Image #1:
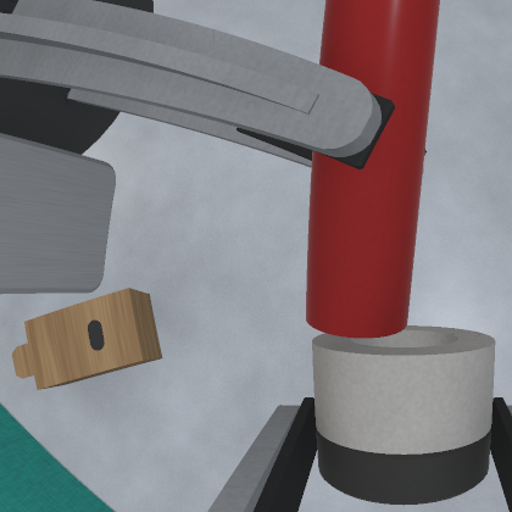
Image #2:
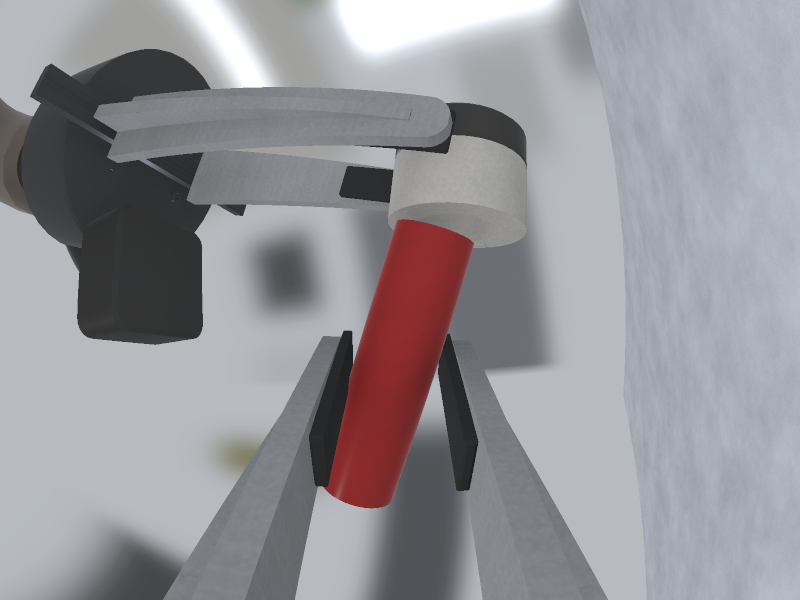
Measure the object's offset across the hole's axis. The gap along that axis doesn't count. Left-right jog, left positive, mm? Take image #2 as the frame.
-5 mm
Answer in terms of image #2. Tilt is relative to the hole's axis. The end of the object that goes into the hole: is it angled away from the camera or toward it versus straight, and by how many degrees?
Toward the camera, 7.1°
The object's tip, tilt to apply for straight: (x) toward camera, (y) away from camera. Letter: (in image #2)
y
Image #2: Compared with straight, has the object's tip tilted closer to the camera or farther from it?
Closer to the camera.
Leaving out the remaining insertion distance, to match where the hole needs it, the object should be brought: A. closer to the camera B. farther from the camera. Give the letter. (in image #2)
B
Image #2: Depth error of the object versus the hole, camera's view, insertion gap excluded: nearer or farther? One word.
nearer
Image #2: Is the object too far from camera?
No
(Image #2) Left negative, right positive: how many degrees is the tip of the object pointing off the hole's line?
11.9°
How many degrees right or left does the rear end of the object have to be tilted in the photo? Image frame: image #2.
11.9° right.
